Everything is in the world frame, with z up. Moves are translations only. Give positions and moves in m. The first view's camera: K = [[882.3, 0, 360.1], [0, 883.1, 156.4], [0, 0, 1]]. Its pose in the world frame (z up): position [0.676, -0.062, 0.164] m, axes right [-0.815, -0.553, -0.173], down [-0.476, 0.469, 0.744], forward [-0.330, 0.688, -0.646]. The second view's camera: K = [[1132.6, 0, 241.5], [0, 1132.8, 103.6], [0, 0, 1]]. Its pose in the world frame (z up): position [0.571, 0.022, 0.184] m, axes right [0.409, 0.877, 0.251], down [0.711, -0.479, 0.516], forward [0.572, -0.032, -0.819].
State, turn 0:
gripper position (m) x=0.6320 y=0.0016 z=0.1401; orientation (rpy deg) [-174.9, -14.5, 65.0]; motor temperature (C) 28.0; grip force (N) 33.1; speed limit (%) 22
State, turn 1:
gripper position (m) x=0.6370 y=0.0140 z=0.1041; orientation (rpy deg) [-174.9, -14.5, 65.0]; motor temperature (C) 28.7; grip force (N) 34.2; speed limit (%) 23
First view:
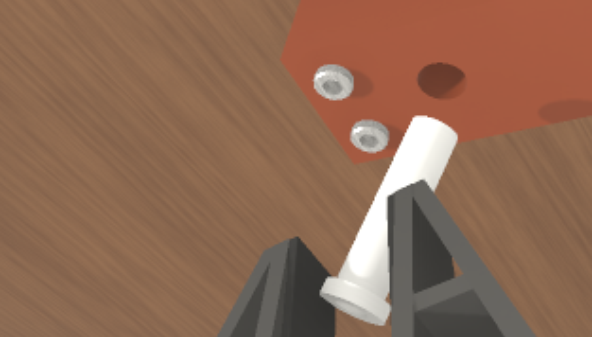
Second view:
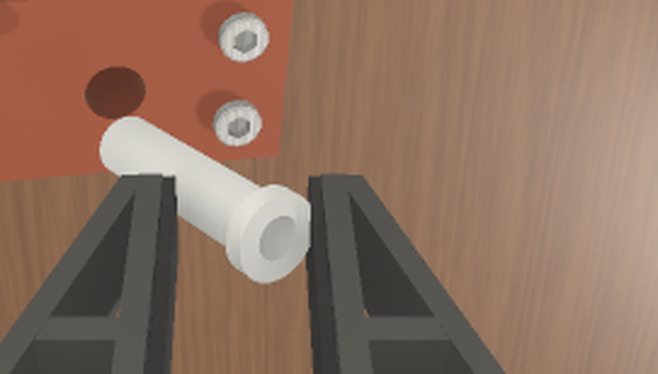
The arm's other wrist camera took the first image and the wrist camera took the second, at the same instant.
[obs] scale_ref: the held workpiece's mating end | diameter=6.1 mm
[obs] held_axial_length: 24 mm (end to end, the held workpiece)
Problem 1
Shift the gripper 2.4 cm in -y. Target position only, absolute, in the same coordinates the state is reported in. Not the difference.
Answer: x=0.6370 y=-0.0100 z=0.1041

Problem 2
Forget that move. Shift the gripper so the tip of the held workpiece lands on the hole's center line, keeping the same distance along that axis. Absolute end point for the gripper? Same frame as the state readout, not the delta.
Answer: x=0.6367 y=0.0146 z=0.1041

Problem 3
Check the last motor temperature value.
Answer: 28.7 C

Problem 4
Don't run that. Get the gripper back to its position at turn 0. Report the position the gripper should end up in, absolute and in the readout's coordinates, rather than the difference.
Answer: x=0.6320 y=0.0016 z=0.1401
